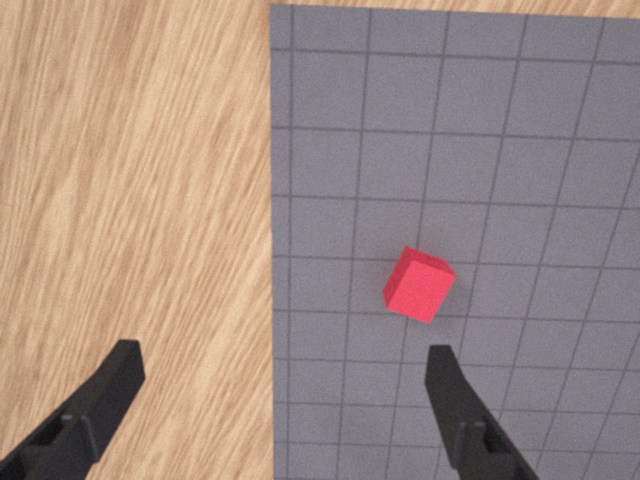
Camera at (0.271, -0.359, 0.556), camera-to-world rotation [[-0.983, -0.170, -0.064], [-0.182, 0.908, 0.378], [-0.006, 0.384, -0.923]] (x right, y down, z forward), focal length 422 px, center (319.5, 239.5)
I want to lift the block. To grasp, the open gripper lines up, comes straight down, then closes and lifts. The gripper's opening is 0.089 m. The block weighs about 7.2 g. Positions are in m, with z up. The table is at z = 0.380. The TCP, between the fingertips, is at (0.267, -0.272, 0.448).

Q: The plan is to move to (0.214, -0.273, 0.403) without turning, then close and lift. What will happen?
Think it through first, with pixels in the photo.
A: Open fingertips: (311, 306) and (523, 310)
Their height above the table: 0.023 m
Way in: clear.
Between the pads: nothing. They close 0.008 m short of it.
Answer: The fingers miss it, and close on air.
